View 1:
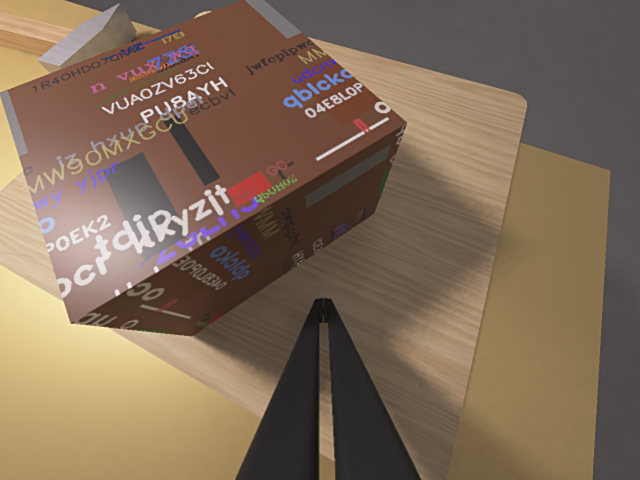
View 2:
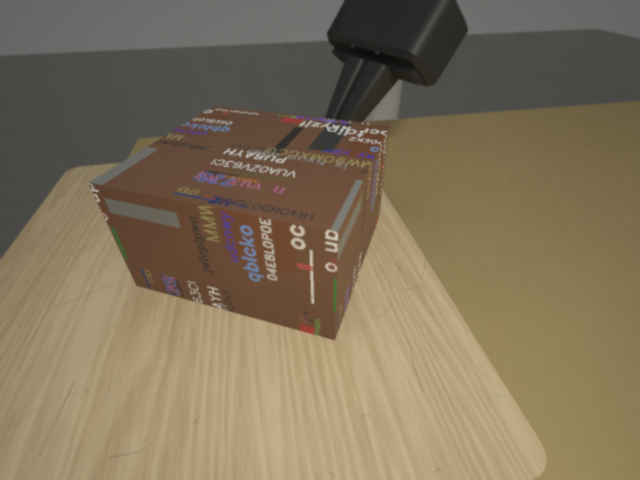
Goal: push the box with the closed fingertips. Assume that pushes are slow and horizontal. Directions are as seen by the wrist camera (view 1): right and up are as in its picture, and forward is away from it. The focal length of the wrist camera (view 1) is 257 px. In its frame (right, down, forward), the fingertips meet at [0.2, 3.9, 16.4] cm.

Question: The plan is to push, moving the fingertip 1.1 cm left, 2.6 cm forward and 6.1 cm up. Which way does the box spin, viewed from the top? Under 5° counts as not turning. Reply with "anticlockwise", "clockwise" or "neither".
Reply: anticlockwise

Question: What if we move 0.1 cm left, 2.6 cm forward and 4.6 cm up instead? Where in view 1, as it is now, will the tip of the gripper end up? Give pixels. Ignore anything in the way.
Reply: [321, 231]

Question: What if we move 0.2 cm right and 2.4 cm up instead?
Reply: [325, 263]

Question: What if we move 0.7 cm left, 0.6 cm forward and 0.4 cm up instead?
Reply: [312, 293]
